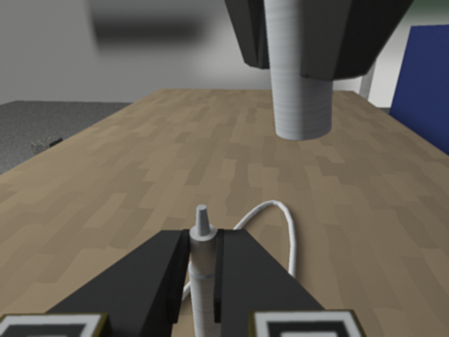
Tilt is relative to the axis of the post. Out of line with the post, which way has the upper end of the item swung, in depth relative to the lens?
Toward the lens

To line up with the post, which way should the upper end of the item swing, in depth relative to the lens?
Away from the lens

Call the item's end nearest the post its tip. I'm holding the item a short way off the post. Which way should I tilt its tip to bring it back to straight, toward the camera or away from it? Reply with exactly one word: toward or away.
toward

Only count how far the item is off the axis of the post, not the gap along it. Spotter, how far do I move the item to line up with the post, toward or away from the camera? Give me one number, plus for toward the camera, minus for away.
-1 mm

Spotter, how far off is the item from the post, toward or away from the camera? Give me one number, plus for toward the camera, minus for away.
+1 mm

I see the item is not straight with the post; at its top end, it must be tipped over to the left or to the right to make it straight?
It must be tipped to the right.

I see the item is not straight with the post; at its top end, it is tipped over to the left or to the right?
It is tipped to the left.

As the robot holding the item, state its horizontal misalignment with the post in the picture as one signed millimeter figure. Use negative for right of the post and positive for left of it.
-28 mm

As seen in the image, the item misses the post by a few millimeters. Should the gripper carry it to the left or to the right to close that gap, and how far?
To the left, 28 mm

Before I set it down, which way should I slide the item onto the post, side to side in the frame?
Left
